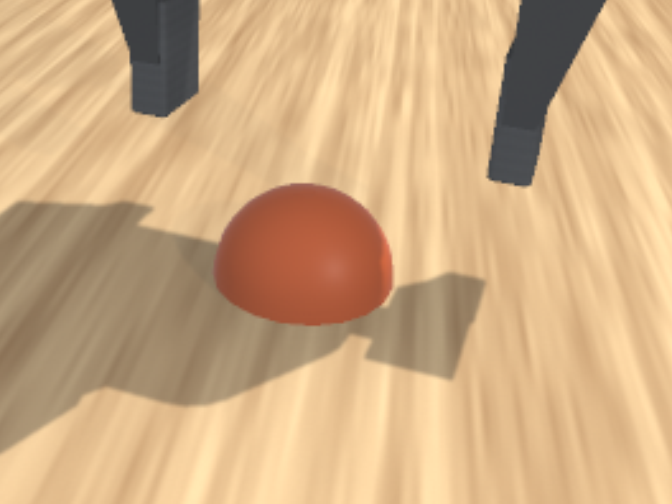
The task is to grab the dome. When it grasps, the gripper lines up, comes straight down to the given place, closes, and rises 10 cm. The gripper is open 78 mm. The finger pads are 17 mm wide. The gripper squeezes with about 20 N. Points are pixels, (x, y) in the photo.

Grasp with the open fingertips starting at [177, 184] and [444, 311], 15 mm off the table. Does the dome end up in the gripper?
No.
